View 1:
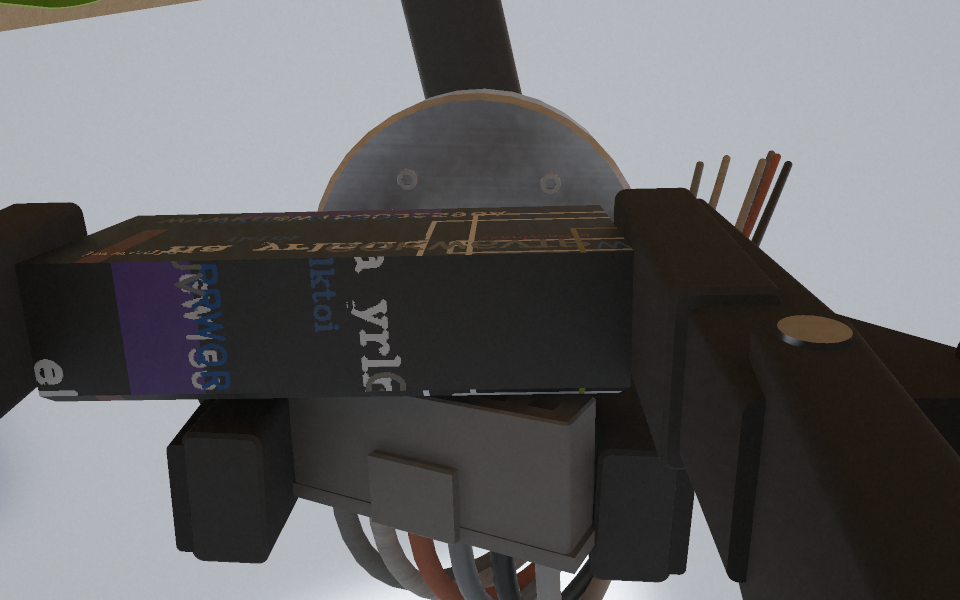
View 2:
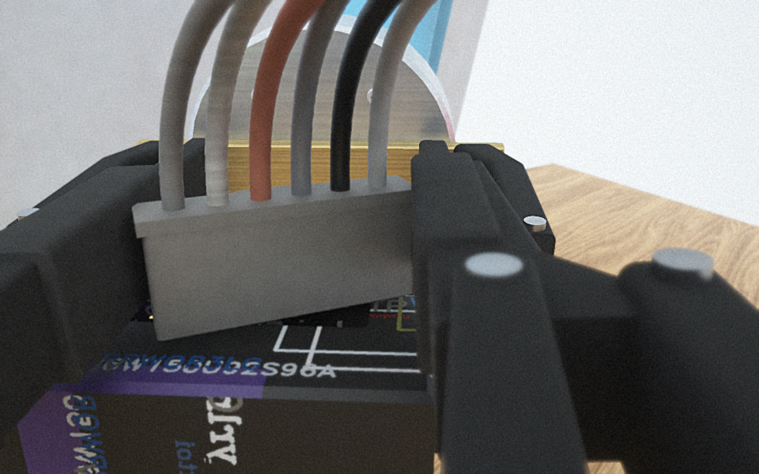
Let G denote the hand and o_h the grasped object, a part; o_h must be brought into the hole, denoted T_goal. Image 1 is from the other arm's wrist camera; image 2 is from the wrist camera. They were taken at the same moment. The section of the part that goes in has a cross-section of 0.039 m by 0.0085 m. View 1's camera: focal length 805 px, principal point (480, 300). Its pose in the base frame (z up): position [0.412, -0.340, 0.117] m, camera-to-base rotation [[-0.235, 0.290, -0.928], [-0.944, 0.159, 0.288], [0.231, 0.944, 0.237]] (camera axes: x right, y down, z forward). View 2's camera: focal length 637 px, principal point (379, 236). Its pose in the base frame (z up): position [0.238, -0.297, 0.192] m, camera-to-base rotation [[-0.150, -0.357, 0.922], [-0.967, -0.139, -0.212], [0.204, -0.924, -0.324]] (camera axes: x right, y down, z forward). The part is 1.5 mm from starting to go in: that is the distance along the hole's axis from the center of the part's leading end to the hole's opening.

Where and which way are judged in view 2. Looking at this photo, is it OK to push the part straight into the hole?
Not yet. Turn the part 27° clockwise, as seen from its rear end. Move the part 0.007 m left and 0.003 m away from the camera. Then guide it straight in.
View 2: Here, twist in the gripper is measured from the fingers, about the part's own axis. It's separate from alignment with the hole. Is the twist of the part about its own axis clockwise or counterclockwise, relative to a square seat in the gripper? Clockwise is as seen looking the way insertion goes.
Counterclockwise
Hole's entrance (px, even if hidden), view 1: (369, 373)
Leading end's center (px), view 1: (430, 382)
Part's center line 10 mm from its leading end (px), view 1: (434, 457)
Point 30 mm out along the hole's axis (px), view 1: (385, 592)
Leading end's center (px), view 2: (287, 305)
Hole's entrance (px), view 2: (244, 311)
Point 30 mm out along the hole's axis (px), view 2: (228, 119)
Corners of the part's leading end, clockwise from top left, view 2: (152, 317), (392, 275), (413, 295), (157, 343)
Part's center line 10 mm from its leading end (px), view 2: (284, 245)
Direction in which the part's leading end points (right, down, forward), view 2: [0.00, 0.94, 0.34]
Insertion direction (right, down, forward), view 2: [0.00, 0.94, 0.34]
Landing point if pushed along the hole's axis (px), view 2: (288, 314)
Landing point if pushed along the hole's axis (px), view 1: (430, 370)
